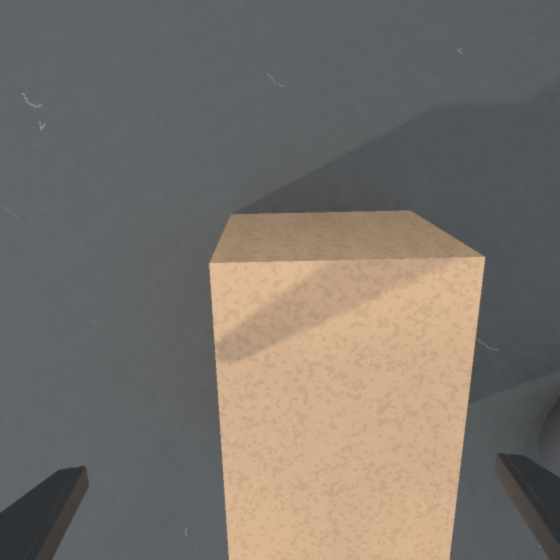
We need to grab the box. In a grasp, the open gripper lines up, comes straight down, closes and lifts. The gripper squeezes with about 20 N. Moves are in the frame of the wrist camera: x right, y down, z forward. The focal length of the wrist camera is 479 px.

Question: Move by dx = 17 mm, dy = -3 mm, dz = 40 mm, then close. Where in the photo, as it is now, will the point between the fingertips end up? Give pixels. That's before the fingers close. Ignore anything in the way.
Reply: (341, 410)

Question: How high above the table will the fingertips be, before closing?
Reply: 65 mm

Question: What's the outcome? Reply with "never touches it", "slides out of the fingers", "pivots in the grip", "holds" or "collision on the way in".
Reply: holds
